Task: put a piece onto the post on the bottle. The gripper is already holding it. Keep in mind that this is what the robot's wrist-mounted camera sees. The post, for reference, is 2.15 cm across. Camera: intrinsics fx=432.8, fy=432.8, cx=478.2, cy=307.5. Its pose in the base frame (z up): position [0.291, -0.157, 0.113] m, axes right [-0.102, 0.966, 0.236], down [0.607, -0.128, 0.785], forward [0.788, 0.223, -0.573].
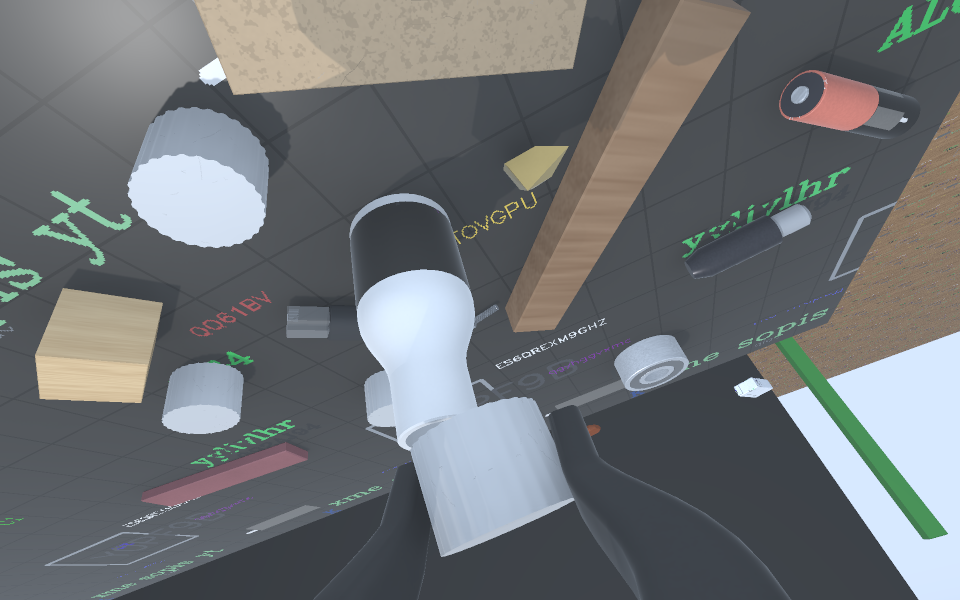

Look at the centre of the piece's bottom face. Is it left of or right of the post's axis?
Right
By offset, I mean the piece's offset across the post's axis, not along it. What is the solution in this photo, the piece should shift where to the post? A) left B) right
A
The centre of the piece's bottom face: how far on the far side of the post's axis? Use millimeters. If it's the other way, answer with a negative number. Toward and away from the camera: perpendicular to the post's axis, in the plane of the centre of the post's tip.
-19.0
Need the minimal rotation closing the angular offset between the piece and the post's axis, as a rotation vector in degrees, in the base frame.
[8, -4, 0]
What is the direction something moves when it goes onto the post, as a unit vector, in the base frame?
[0.00, 0.00, -1.00]
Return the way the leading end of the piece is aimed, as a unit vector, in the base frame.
[-0.07, -0.13, -0.99]
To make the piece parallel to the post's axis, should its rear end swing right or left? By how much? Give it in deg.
7 degrees left
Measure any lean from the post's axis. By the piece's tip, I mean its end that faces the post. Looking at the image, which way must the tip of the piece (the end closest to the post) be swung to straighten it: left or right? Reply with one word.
right
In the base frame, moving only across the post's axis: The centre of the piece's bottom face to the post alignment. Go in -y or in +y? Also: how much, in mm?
5.2 mm -y
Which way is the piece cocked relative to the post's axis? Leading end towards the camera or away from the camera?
Towards
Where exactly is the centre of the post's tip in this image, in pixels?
(440, 435)
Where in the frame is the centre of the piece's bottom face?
(474, 428)
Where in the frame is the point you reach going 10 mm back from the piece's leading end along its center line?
(492, 476)
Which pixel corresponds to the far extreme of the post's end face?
(444, 448)
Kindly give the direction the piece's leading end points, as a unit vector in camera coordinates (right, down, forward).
[-0.36, -0.80, 0.48]
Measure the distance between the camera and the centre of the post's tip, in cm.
11.4 cm
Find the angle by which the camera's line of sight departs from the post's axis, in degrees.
70
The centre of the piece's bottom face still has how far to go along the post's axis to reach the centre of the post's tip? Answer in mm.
7.5 mm
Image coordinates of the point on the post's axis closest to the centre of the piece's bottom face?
(446, 464)
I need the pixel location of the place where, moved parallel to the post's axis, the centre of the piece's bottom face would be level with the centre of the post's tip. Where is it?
(467, 396)
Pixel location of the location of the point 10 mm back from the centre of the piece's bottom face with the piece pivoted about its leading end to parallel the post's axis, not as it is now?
(486, 477)
